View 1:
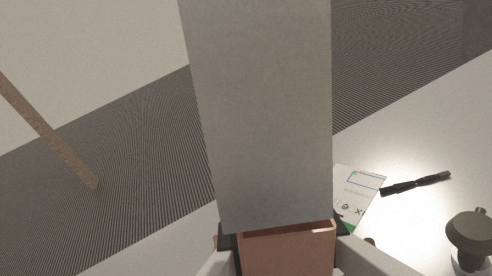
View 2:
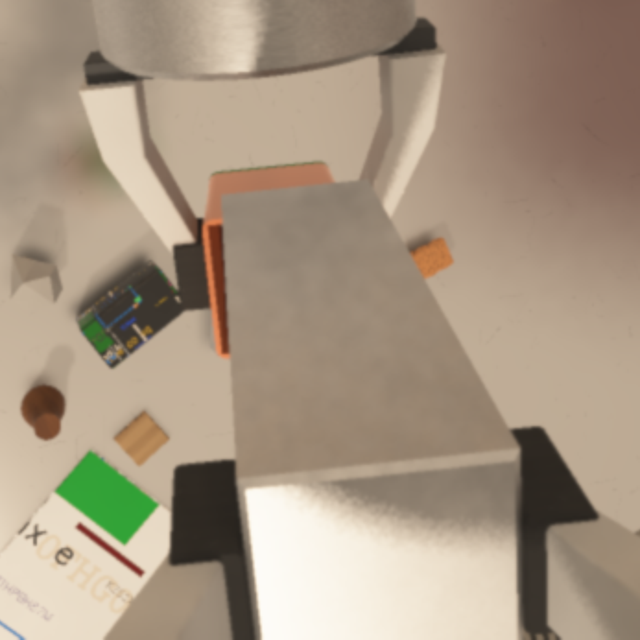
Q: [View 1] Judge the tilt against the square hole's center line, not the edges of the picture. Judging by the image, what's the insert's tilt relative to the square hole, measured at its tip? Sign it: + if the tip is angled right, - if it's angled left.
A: 2°
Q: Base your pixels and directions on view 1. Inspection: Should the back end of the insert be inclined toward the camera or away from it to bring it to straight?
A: The back end should be inclined 5° toward the camera.
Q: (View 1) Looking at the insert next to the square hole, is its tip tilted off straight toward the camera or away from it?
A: Its tip is tilted off toward the camera.
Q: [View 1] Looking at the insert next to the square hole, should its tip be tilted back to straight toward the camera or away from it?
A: Its tip should be tilted back away from the camera.
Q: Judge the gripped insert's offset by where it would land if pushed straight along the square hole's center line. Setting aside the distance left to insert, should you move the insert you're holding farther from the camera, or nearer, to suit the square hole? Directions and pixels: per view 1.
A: Farther
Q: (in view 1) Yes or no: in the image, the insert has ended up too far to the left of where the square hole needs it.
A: Yes
